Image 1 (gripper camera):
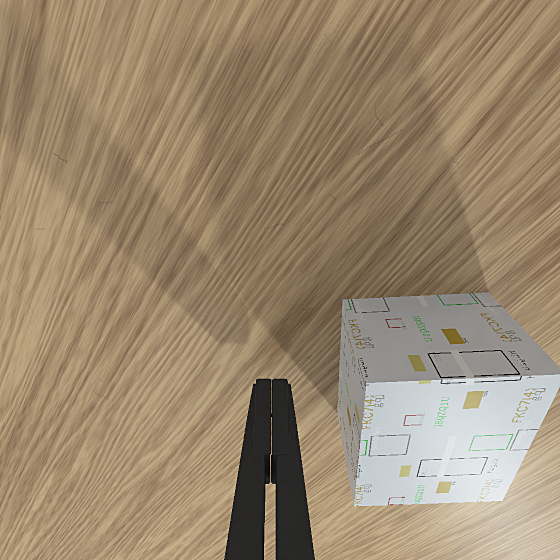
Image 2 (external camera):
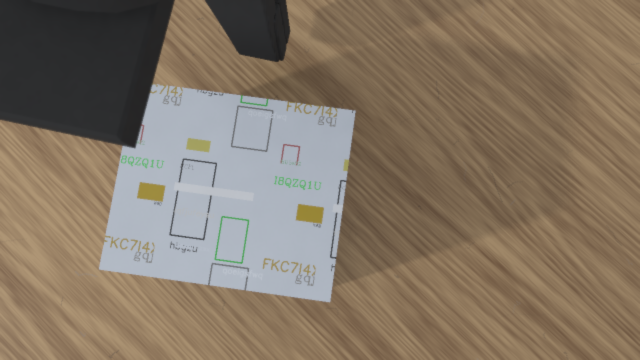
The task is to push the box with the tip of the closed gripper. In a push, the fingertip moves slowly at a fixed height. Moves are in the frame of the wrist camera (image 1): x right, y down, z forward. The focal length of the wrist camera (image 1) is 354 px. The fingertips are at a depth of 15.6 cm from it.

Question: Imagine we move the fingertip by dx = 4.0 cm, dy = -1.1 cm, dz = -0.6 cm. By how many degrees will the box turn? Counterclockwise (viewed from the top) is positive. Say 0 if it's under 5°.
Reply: -8
